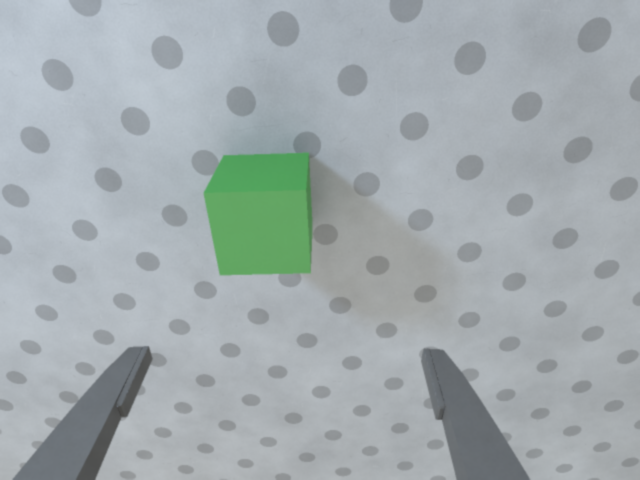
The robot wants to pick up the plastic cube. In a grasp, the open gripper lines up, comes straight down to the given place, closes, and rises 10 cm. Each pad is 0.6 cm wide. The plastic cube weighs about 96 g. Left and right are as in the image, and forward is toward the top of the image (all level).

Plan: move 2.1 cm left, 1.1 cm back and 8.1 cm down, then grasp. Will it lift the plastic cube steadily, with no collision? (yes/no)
no

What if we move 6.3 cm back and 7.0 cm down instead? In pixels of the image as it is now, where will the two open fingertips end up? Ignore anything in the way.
[223, 335] and [379, 337]

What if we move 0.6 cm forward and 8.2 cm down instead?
[210, 205] and [387, 206]
